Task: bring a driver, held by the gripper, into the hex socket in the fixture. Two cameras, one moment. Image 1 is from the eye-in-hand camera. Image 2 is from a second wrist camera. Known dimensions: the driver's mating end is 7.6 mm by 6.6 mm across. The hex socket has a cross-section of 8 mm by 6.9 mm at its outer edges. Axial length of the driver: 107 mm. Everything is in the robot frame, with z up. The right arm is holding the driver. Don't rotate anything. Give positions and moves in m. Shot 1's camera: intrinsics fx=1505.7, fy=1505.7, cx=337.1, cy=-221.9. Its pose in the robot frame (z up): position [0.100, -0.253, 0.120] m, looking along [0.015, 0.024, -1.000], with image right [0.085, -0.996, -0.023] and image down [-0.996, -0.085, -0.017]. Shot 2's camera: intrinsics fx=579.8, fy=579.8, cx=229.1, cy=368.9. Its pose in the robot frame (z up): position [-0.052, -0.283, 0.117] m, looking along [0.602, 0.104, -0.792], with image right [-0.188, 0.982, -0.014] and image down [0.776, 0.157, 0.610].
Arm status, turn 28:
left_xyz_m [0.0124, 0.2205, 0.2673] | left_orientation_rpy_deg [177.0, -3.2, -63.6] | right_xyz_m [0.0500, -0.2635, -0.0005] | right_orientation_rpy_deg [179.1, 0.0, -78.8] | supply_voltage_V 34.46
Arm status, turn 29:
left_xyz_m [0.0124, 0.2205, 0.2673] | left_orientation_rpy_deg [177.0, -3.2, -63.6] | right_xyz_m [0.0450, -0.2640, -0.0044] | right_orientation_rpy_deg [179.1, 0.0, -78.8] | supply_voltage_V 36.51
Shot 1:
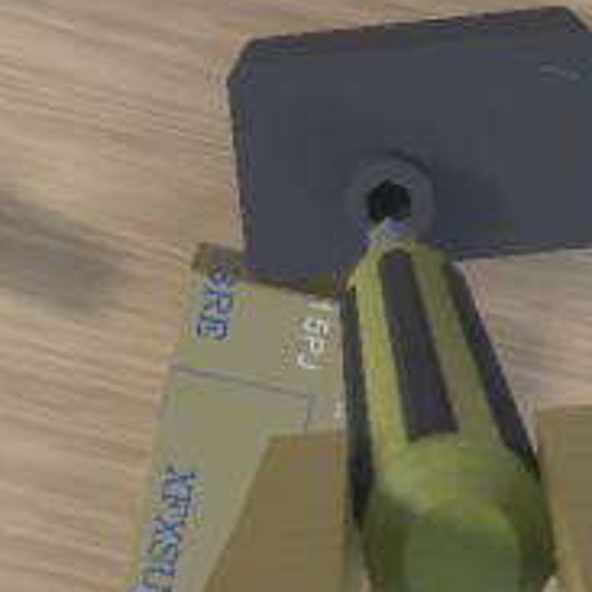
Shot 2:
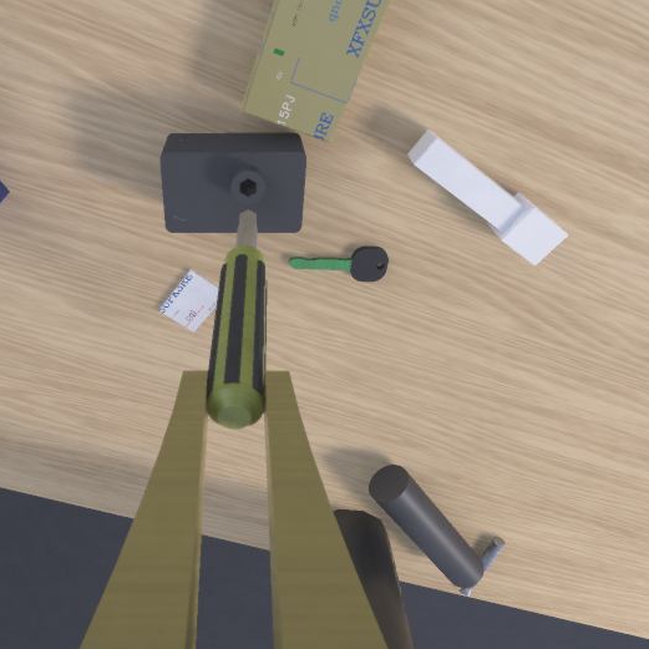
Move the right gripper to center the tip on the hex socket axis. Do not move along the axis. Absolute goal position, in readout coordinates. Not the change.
[0.0432, -0.2642, -0.0044]
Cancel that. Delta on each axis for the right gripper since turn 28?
[-0.0050, -0.0005, -0.0039]
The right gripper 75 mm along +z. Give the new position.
[0.0450, -0.2640, 0.0706]
